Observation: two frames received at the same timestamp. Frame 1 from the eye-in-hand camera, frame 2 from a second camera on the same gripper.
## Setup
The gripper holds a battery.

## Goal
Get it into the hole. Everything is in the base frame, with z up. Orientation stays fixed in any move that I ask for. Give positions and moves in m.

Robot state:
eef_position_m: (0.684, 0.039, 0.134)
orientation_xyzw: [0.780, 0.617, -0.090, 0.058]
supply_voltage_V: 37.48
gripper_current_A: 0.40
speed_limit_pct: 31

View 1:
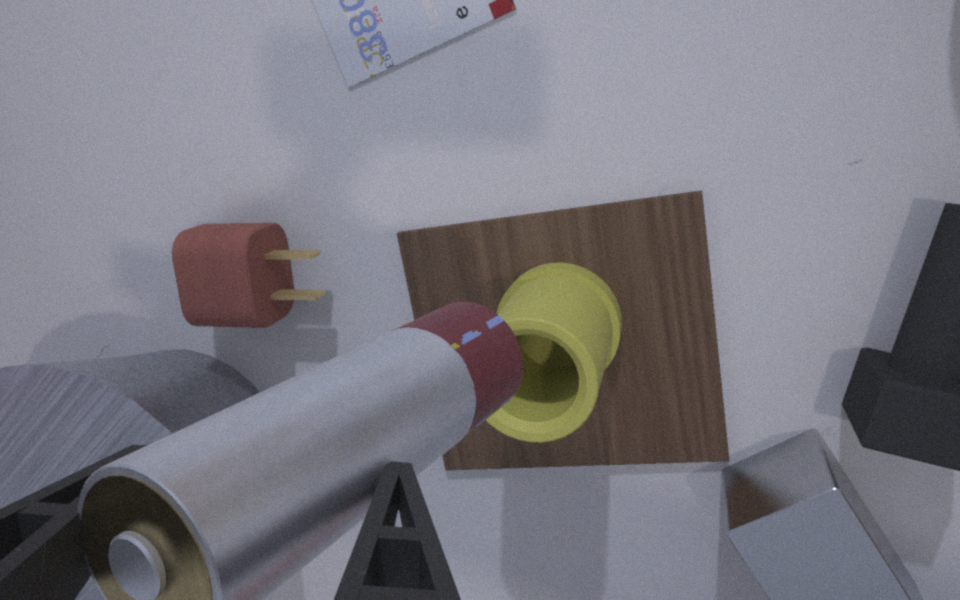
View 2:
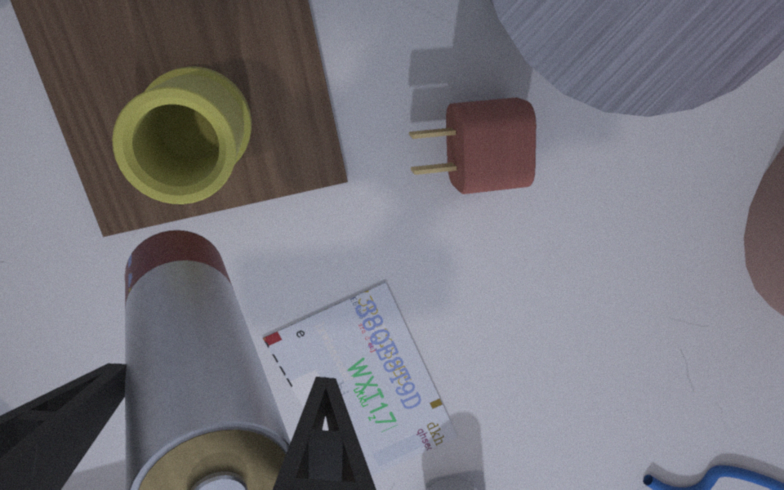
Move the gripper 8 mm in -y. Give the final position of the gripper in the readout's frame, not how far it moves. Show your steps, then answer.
Now at (0.684, 0.039, 0.134)
Move by (0.000, -0.008, 0.000)
x: 0.684 + 0.000 = 0.684
y: 0.039 - 0.008 = 0.031
z: 0.134 + 0.000 = 0.134
=> (0.684, 0.031, 0.134)
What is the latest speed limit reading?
31%
